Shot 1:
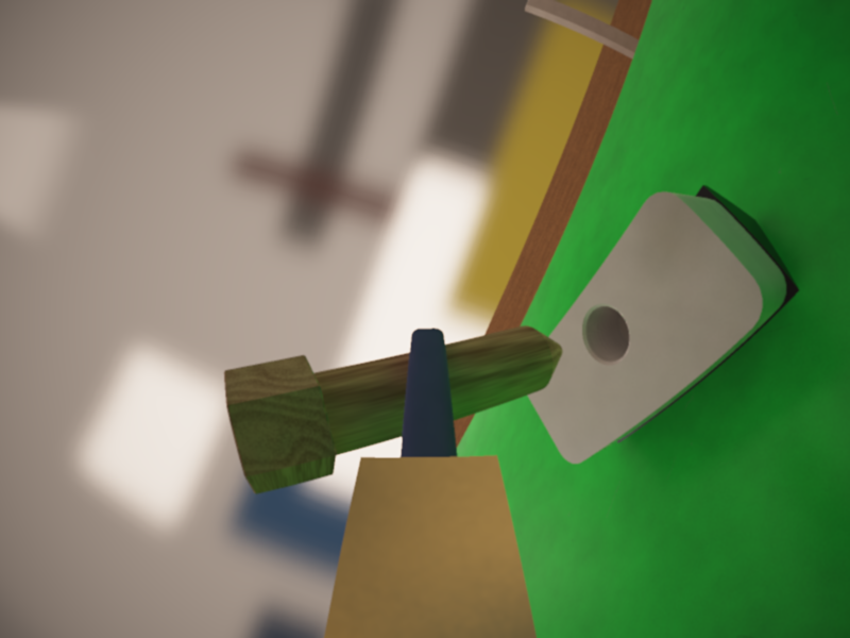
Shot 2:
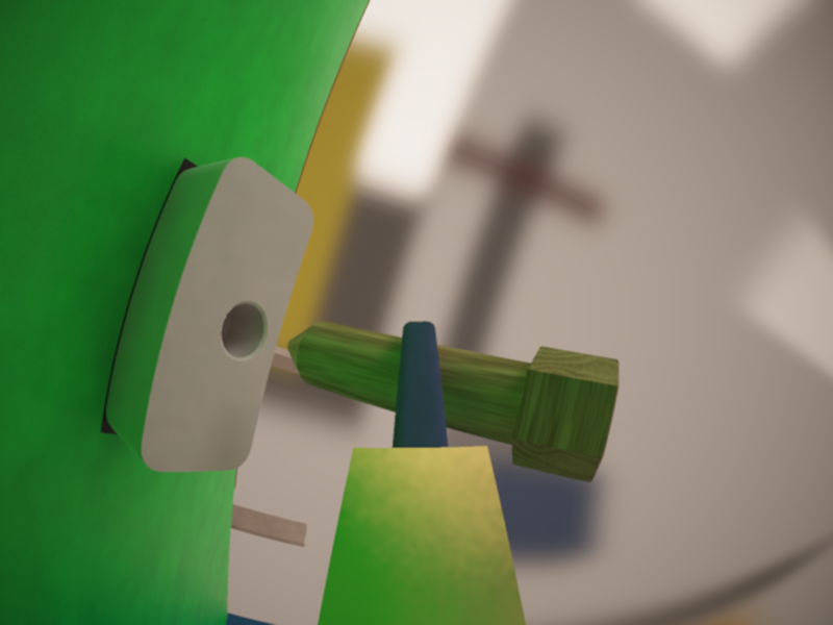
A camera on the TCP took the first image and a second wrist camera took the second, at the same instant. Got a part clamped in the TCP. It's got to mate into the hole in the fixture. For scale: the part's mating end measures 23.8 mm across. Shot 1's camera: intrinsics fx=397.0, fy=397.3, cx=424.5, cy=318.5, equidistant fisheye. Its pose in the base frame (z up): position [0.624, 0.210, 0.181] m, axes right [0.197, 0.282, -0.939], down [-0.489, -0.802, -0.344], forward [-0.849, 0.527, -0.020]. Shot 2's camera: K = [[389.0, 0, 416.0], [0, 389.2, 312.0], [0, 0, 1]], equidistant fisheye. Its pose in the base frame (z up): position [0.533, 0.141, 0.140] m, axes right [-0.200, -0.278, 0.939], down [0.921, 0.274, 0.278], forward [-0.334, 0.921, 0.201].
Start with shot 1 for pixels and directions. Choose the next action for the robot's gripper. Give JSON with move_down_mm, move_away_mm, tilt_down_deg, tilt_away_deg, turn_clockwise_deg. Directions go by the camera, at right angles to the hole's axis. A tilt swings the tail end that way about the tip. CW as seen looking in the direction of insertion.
{"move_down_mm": 0.0, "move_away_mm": 0.1, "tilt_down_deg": 0, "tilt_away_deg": 0, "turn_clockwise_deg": 0}
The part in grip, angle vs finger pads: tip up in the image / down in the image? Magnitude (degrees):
0 degrees
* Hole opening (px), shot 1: (605,334)
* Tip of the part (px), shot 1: (557,350)
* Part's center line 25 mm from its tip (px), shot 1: (506,365)
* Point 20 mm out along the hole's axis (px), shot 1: (574,344)
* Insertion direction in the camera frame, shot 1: [0.89, -0.17, 0.43]
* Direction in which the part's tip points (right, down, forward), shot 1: [0.89, -0.17, 0.43]
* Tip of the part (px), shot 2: (292,345)
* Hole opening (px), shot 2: (245,331)
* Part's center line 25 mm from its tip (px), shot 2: (342,359)
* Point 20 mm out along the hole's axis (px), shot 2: (275,340)
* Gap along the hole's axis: 30 mm
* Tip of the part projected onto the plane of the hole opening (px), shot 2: (245,331)
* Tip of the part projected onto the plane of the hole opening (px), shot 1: (605,334)
